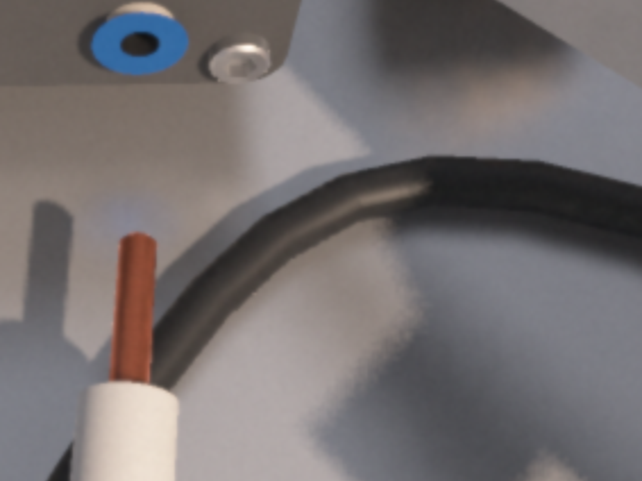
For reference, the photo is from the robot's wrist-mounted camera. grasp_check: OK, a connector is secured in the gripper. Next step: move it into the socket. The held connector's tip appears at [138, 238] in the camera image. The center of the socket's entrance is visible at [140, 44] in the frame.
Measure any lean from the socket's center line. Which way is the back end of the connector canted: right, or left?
It's canted left.
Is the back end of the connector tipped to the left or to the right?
left
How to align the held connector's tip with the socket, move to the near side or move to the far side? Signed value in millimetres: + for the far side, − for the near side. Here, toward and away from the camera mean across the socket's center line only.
-4
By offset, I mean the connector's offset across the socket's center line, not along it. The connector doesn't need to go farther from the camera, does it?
No, it doesn't.
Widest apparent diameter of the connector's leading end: 27 px
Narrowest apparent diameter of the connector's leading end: 13 px
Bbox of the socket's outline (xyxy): [120, 31, 160, 56]
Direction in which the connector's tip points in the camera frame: [0.07, -0.94, 0.35]
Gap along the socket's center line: 21 mm
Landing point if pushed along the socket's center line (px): [131, 67]
